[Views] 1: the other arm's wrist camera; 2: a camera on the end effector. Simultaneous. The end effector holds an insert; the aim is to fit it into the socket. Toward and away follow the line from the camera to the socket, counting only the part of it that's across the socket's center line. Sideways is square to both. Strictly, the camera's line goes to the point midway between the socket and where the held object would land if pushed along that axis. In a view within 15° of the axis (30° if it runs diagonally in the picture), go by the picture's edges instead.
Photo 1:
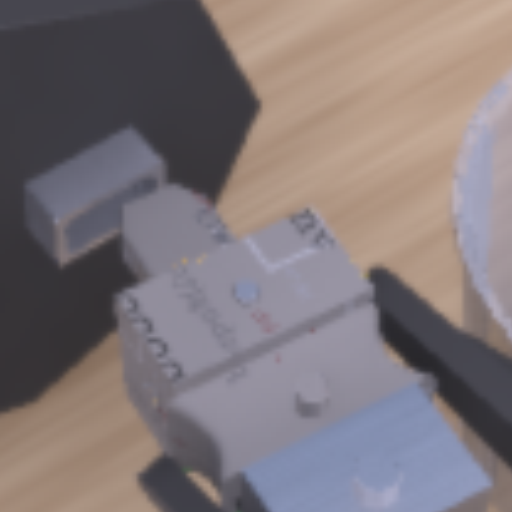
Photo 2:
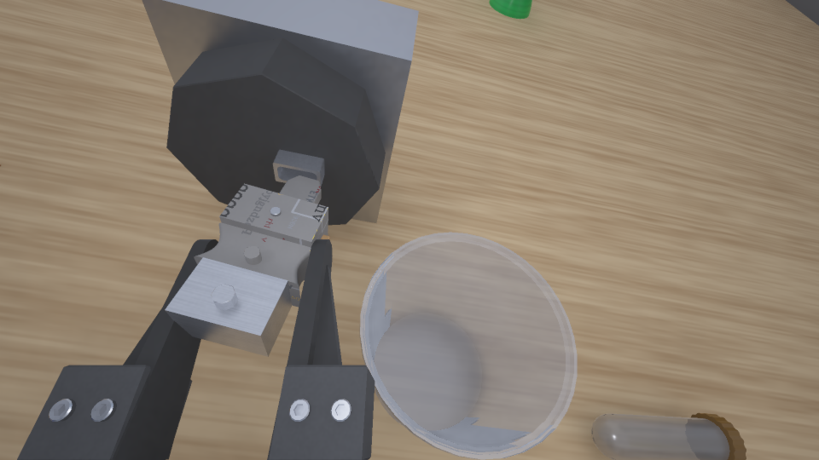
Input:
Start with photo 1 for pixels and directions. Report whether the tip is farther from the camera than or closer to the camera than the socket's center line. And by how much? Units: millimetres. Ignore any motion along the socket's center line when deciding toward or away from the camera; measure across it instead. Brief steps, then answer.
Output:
Photo 1: tip at [148, 203], socket at [111, 214]
Photo 2: tip at [309, 181], socket at [297, 176]
Let g be the gap along the axis, d the offset away from photo 1's camera, and s the offset to the right in photo 1
s ≈ 4.1 mm
In photo 1 it looks 1.9 mm out along the axis: 0.87 g + 0.49 d - 0.01 s = 1.9
In photo 2 it looks 4.1 mm across the axis (right is positive): 0.63 d + 0.78 s = 4.1
Solving: g = 1.4 mm, d = 1.4 mm
=> farther, 1.4 mm
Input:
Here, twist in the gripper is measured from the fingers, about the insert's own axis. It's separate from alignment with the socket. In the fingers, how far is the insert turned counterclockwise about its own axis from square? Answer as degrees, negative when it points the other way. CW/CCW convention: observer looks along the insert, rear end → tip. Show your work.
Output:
Across its tip, its midline runs from [120, 215] to [175, 191]
Square in the fingers, that would run from [121, 219] to [174, 187]
So it's rolled about 11° clockwise
=> -11
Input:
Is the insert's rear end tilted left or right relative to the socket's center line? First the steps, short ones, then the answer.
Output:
Tip at [148, 203]
30 mm back along its center line: [276, 386]
If it were straight, that would be at [304, 380]
The difference has a component of 25.5 px left
At about 8.97 px/mm, that's 25.5 / 8.97 = 2.8 mm
Its rear end leans asin(2.8 / 30) = 5° that way, so its tip points right
=> left
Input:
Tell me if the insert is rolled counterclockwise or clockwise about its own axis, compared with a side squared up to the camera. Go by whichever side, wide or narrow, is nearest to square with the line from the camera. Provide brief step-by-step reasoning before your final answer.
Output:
Across its tip, its midline runs from [120, 215] to [175, 191]
Square to the camera, that would run from [122, 221] to [173, 185]
So it's rolled about 19° clockwise
=> clockwise
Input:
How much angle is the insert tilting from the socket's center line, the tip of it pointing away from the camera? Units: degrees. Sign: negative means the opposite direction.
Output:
6
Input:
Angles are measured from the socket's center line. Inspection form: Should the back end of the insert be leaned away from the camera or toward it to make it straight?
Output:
The back end should be leaned 6° away from the camera.
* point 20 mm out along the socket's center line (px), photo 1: [213, 330]
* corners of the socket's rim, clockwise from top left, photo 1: [64, 223], [156, 171], [156, 205], [66, 256]
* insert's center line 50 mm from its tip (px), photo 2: [232, 314]
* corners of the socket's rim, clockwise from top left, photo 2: [276, 165], [316, 173], [316, 186], [278, 179]
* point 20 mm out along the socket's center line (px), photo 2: [280, 223]
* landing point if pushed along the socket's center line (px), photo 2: [310, 178]
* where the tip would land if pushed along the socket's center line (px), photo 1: [141, 195]
